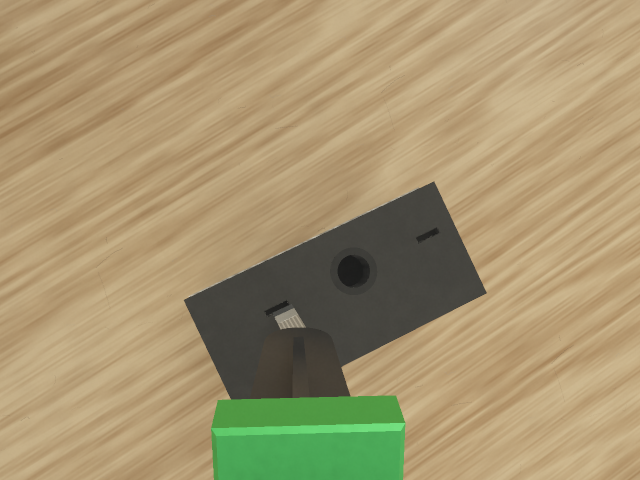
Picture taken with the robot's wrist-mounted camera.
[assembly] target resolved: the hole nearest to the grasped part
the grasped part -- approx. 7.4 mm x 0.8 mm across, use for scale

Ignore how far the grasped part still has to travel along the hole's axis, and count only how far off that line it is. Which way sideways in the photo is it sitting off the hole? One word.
right
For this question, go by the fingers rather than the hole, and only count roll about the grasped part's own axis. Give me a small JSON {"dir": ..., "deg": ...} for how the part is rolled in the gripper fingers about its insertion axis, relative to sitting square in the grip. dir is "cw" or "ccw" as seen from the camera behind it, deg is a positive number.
{"dir": "ccw", "deg": 21}
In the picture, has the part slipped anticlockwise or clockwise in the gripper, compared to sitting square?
anticlockwise
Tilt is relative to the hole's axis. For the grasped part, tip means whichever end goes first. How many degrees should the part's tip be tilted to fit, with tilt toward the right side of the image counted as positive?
9°
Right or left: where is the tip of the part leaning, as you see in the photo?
left
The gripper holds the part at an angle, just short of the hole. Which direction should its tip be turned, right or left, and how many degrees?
Right, 9 degrees
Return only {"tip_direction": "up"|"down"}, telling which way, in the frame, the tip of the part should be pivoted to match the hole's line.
{"tip_direction": "down"}
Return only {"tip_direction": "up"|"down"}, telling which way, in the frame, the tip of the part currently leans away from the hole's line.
{"tip_direction": "up"}
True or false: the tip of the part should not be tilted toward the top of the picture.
True
